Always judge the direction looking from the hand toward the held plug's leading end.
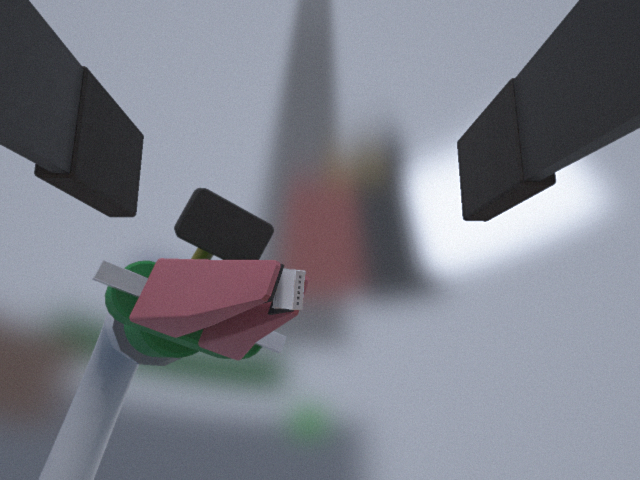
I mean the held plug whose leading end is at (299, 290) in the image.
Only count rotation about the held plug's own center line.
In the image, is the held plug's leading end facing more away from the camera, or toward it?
Toward
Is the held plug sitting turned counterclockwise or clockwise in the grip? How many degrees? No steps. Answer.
19 deg clockwise
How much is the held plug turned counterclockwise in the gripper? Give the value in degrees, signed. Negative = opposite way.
-19
